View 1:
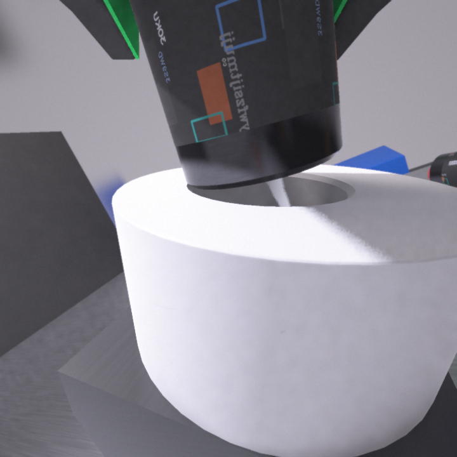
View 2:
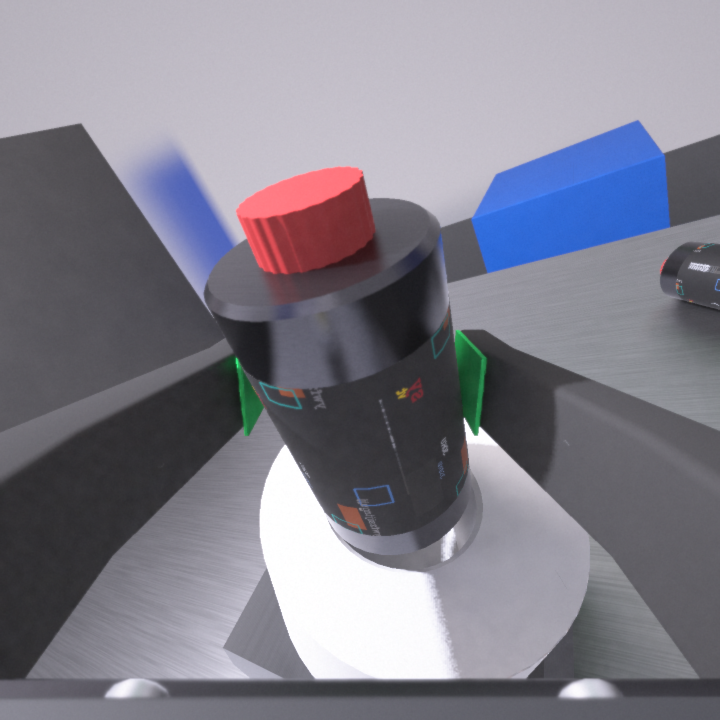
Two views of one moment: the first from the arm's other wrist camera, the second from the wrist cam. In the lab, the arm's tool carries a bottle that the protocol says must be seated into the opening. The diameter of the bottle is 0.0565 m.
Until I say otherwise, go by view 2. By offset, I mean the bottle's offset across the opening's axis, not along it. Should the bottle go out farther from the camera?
Yes

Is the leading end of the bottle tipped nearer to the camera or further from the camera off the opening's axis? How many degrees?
Further, 2.5°
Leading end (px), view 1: (260, 166)
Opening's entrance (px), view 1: (267, 183)
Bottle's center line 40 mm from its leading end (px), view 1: (236, 40)
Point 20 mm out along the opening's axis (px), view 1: (270, 127)
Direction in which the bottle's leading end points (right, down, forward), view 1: [0.24, 0.89, 0.38]
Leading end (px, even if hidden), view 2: (395, 483)
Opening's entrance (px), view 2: (402, 491)
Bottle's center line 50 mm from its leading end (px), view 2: (364, 389)
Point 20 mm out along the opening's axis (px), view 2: (405, 459)
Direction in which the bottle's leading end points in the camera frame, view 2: [0.24, 0.75, 0.62]
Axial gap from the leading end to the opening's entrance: 6 mm
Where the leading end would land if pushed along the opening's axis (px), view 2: (394, 492)
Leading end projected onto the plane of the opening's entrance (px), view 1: (259, 183)
